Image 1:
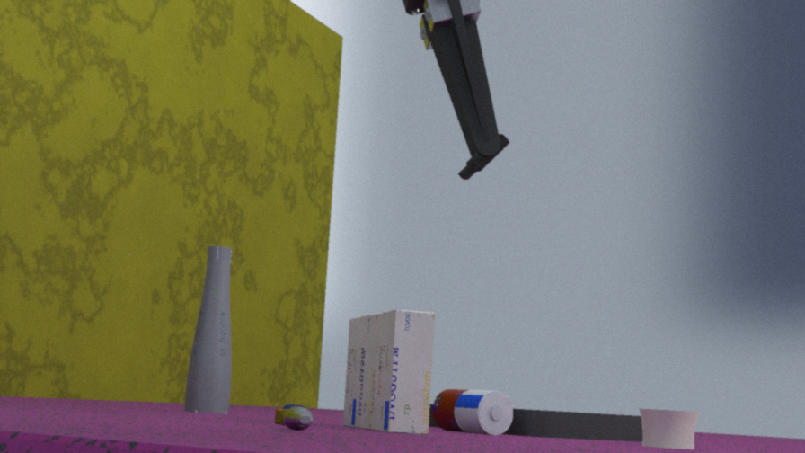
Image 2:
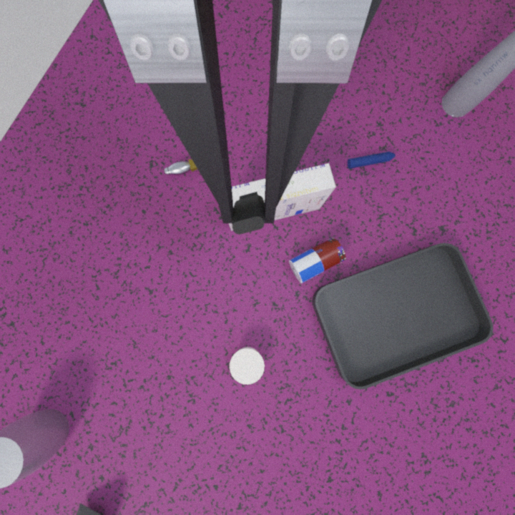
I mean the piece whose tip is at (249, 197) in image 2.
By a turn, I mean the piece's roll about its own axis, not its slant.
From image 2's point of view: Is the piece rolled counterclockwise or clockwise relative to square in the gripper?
counterclockwise
